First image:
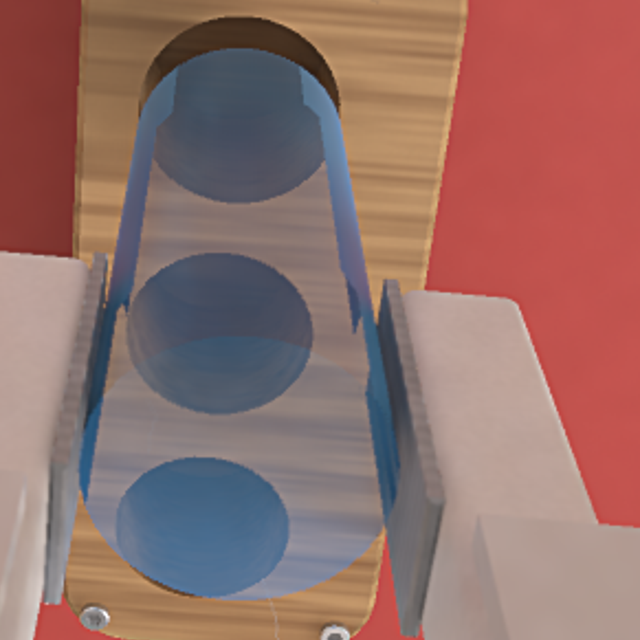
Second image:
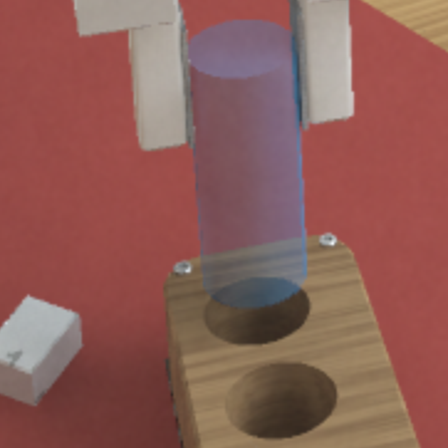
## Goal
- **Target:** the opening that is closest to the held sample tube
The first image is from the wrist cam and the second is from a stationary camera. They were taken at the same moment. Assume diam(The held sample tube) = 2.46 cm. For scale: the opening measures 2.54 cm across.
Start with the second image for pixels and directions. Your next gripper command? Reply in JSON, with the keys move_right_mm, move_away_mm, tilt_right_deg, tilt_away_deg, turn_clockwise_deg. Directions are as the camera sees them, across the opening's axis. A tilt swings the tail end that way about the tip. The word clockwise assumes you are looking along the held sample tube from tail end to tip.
{"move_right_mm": 0.0, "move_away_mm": 0.0, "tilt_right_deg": 0, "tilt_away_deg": 0, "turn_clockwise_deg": 0}
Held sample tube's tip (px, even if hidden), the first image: (239, 142)
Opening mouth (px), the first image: (239, 112)
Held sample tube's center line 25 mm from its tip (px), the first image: (238, 237)
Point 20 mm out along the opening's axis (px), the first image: (238, 178)
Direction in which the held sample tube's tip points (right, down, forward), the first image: [0.04, -0.41, 0.91]
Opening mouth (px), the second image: (257, 310)
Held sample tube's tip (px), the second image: (255, 278)
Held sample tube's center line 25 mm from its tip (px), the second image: (250, 192)
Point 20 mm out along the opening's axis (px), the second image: (253, 243)
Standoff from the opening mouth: 9.7 mm
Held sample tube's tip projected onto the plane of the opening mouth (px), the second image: (257, 310)
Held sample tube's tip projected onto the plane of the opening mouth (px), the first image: (239, 112)
